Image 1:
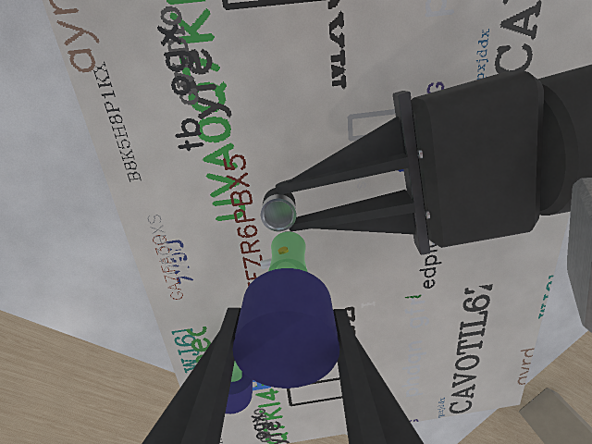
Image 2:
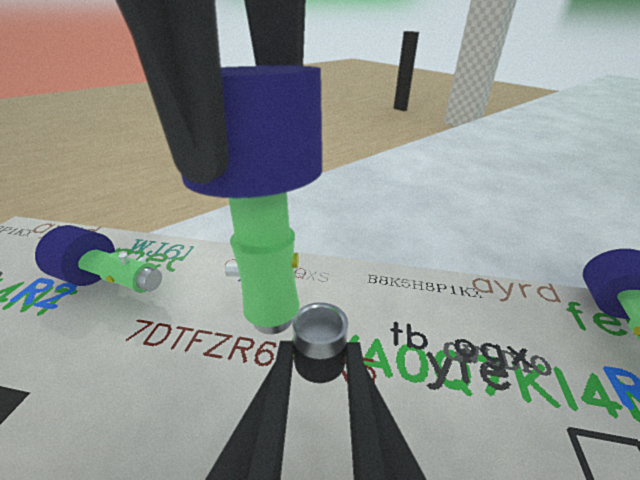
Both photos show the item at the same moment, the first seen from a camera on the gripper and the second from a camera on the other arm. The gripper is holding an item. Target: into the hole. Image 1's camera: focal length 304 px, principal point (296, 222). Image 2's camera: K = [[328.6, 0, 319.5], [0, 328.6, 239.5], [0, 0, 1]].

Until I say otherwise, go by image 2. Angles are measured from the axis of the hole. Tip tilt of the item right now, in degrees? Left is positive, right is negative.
-1.5°

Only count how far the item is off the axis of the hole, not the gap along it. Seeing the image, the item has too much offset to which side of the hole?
The left

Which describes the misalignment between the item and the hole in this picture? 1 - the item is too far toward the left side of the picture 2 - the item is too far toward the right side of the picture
1

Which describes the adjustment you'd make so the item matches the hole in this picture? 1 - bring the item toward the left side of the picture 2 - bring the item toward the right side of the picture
2

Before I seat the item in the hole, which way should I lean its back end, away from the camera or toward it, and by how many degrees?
Toward the camera, by 1.7 degrees.

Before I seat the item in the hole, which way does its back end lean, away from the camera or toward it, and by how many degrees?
Away from the camera, by 1.7 degrees.

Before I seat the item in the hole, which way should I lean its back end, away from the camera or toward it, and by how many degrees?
Toward the camera, by 1.7 degrees.
